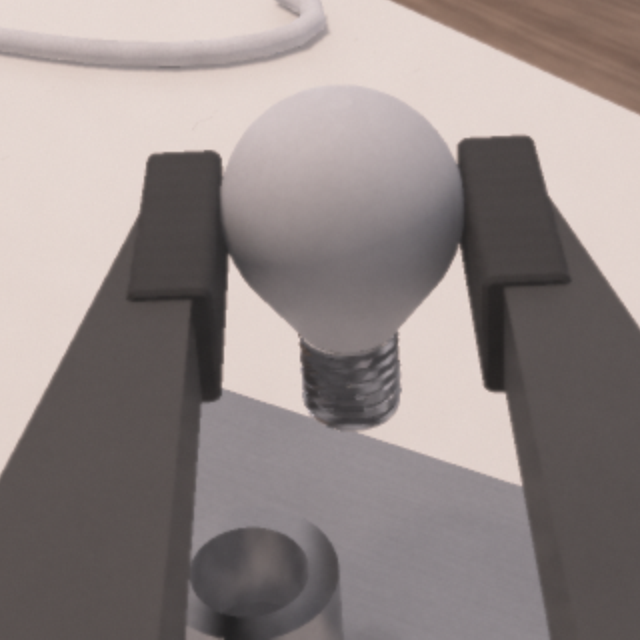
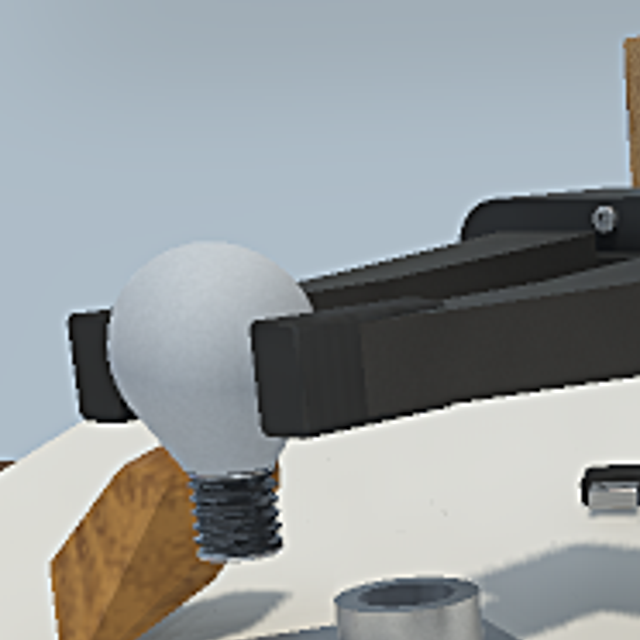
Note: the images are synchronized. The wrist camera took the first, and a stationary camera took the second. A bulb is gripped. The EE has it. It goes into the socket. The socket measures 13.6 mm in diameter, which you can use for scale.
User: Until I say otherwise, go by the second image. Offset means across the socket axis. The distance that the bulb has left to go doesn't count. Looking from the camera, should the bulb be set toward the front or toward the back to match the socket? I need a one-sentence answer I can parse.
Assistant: It should be set toward the back.
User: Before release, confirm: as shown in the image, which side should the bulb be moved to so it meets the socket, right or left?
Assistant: Right
